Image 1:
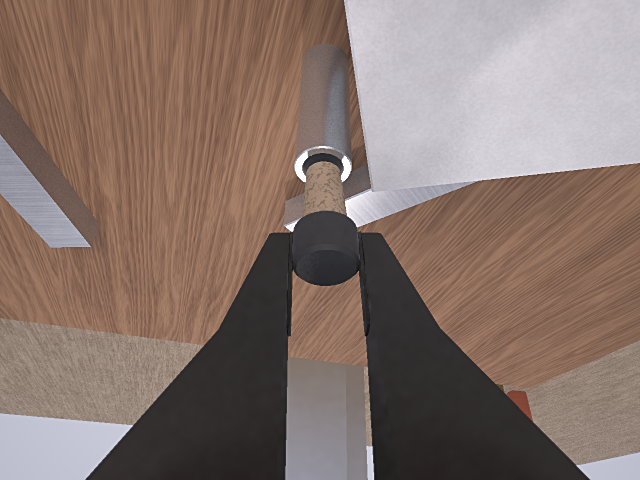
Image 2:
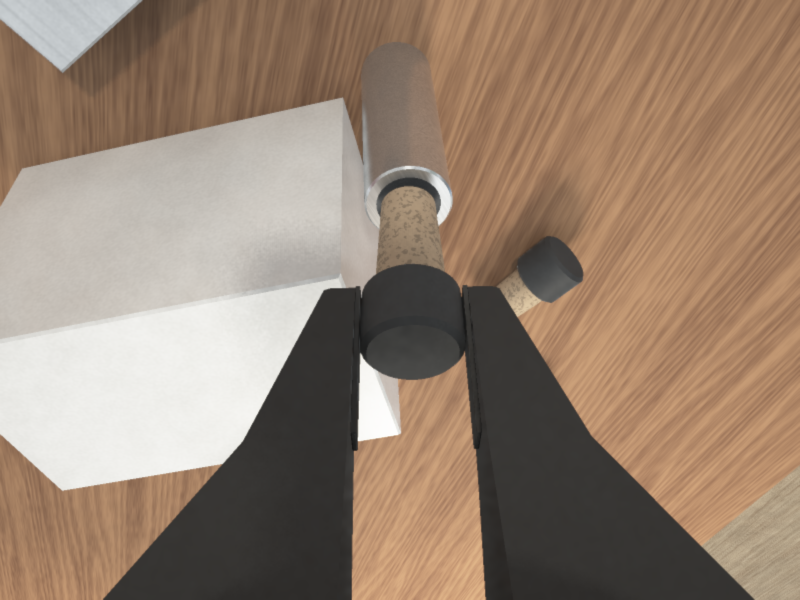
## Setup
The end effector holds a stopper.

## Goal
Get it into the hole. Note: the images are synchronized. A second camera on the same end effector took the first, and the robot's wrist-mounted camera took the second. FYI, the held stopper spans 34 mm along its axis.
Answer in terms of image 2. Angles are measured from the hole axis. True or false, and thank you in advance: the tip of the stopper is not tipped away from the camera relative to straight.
True
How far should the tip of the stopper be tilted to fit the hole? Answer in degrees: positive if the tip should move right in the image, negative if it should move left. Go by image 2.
-3°
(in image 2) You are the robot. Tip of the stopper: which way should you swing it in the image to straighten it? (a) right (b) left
b
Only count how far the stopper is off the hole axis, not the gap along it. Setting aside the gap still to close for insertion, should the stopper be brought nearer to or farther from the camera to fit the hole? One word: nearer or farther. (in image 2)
farther
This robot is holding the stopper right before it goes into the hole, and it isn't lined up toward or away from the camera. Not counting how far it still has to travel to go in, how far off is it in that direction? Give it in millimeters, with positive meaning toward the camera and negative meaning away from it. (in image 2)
+0.8 mm
